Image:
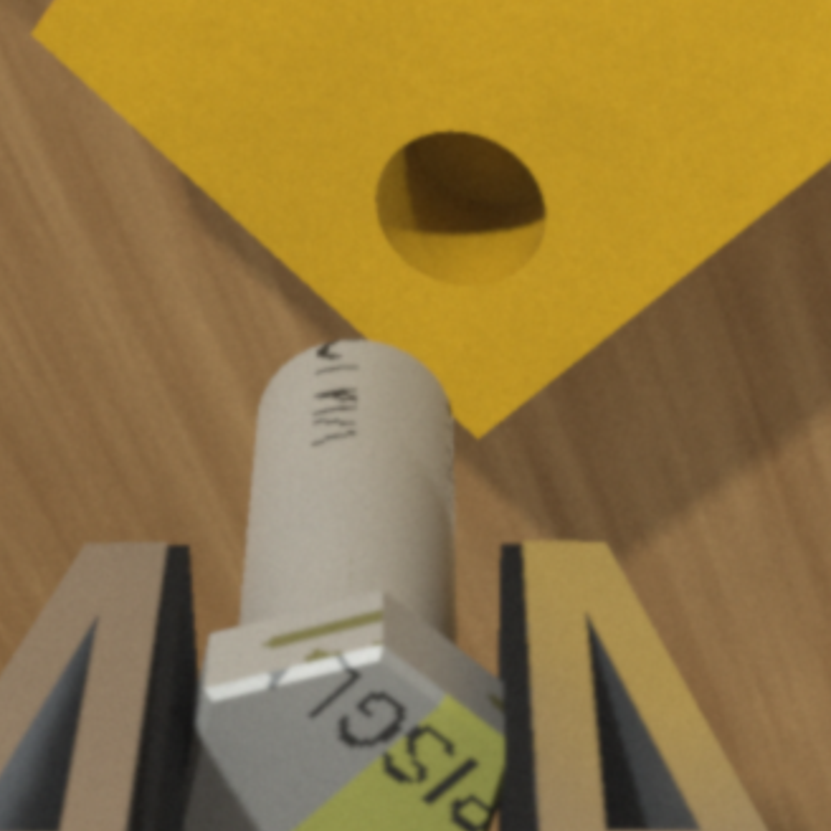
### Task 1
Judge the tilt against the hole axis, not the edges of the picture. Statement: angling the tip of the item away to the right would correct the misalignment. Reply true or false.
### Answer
true
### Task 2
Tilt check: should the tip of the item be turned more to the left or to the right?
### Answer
right
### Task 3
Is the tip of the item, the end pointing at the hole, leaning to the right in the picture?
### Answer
No
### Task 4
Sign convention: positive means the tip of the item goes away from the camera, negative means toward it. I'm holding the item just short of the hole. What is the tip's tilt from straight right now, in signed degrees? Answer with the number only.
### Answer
8
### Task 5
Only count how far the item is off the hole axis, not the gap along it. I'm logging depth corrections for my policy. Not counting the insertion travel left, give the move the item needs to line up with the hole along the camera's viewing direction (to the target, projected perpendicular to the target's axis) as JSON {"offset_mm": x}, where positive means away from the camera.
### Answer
{"offset_mm": 3}
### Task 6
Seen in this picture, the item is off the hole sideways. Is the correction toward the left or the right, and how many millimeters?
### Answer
Toward the right, 1 mm
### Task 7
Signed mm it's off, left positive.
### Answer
1 mm
